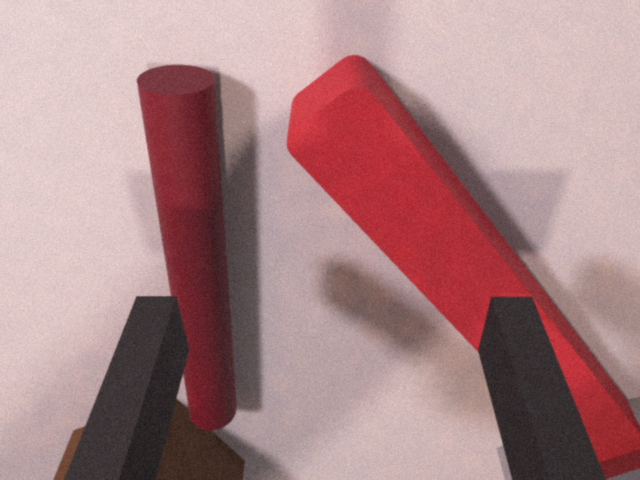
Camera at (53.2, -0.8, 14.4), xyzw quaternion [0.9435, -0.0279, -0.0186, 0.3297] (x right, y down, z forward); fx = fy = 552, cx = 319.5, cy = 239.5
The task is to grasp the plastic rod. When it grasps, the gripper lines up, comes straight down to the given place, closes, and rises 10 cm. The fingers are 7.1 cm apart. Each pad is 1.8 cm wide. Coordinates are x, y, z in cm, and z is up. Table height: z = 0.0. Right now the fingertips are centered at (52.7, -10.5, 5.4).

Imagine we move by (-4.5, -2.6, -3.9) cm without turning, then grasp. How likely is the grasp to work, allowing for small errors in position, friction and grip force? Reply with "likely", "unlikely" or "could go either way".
could go either way

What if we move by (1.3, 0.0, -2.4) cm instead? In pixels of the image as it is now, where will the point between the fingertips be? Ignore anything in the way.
(379, 255)

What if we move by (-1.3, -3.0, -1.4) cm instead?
(294, 359)

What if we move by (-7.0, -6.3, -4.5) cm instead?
(157, 355)

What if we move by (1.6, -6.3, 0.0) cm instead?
(394, 463)

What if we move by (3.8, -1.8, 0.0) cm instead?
(485, 366)

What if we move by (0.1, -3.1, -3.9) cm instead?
(340, 300)
